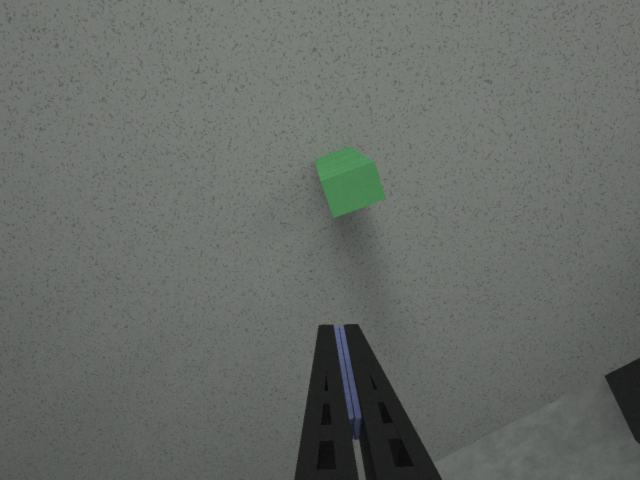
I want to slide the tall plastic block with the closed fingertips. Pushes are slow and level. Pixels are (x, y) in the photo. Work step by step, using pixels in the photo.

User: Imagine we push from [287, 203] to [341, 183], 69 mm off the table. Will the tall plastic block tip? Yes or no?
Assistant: Center of mass: [343, 175]
The push is 69 mm up, and the edge of the base is 14 mm past the center of mass.
Tipping takes table friction over about 0.2, and most tables have more.
Answer: Yes
